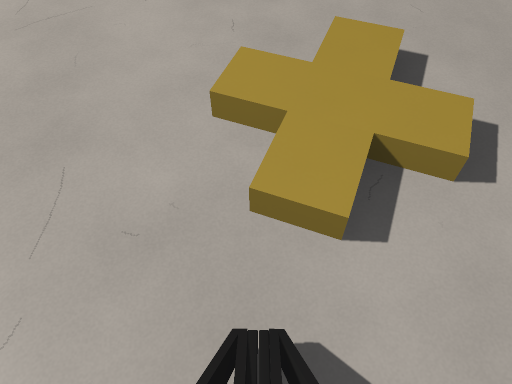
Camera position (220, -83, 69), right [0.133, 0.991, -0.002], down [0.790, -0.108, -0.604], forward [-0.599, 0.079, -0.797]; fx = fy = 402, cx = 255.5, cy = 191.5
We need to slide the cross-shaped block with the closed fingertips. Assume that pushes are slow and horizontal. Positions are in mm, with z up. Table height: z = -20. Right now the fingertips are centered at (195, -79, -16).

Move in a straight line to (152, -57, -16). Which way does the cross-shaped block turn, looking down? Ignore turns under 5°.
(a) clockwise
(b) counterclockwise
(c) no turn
c
